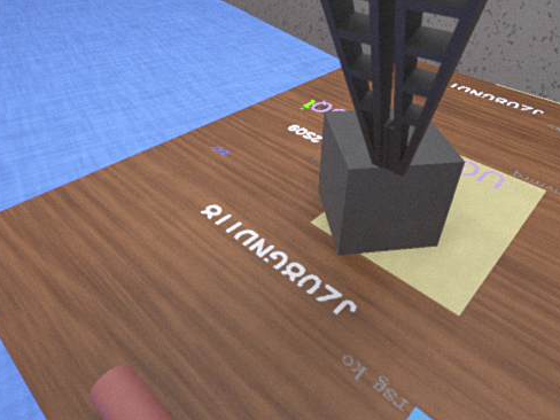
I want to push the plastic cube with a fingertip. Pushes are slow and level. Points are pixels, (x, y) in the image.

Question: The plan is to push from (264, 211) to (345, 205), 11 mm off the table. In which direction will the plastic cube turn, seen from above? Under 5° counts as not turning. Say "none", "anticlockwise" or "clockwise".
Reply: none
